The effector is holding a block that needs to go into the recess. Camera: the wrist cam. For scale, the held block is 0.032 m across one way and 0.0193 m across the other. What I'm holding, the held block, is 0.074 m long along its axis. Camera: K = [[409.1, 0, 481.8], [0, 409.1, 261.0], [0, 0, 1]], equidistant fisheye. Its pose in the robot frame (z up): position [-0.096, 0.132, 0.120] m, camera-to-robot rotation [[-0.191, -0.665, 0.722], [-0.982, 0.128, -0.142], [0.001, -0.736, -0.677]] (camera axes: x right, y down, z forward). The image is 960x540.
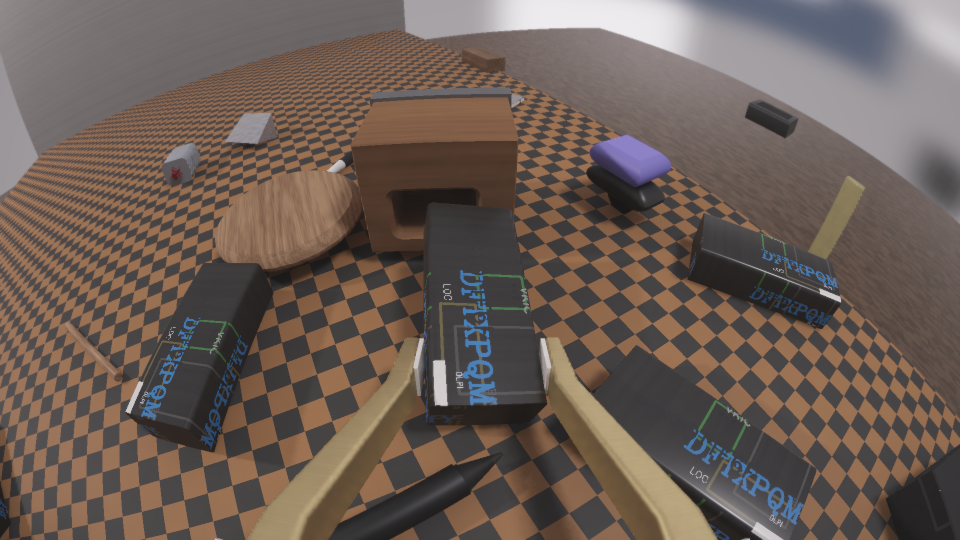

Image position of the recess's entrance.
[434, 214]
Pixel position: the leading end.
[467, 223]
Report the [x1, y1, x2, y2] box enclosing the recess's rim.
[389, 191, 477, 235]
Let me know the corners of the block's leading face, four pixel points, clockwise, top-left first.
[427, 201], [513, 208], [501, 242], [422, 237]
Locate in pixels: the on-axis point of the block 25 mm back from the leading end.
[471, 276]
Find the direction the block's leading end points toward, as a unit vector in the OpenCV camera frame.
[-0.09, -0.78, 0.62]
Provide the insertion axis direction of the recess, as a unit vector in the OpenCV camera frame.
[-0.03, -0.68, 0.74]
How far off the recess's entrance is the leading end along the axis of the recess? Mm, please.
6.2 mm
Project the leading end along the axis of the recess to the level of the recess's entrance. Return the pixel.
[467, 213]
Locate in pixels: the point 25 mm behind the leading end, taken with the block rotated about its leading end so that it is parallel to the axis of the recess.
[467, 268]
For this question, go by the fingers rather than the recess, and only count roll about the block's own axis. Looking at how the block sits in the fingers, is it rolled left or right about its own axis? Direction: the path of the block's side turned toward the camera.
Right
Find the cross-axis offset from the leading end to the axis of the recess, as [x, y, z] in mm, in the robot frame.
[2.0, 12.6, 0.1]
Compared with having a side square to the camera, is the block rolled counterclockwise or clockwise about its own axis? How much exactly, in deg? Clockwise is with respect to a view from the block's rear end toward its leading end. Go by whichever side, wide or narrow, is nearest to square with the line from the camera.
Clockwise, 13.5 deg
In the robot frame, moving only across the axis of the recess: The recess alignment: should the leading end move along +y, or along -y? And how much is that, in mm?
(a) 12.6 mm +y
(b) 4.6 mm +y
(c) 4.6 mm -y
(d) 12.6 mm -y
a
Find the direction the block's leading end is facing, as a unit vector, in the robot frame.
[0.98, -0.10, 0.16]
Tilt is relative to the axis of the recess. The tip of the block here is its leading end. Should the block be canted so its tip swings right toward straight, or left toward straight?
Right
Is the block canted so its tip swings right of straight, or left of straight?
Left
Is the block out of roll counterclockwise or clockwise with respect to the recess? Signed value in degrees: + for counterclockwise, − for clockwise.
-10.9
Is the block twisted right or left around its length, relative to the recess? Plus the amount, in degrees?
Right, 10.9 deg
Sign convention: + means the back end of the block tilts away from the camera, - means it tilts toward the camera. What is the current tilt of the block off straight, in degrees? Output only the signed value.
+8.7
